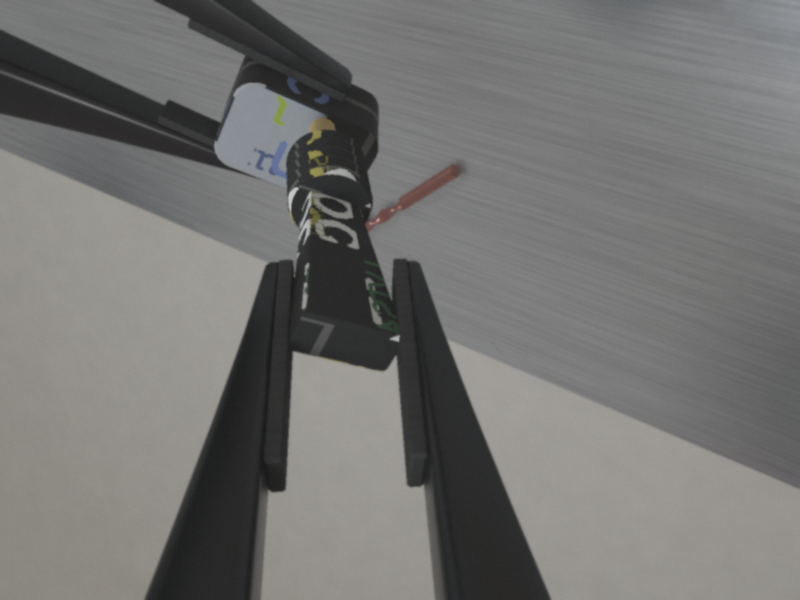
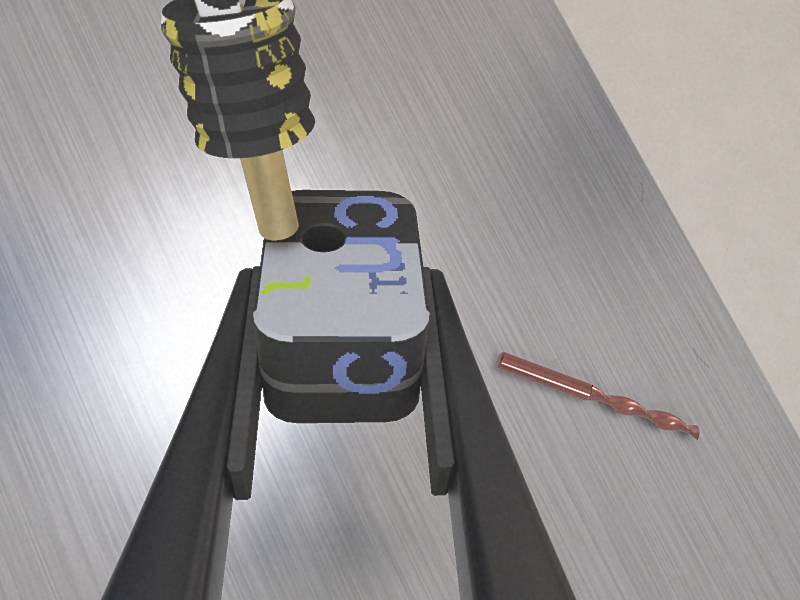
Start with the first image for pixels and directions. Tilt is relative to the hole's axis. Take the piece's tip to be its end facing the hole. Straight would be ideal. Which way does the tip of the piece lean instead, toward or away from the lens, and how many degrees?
Away from the lens, 7°

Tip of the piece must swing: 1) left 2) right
2

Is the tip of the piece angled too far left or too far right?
Too far left

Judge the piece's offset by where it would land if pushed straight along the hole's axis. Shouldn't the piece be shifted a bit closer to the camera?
No
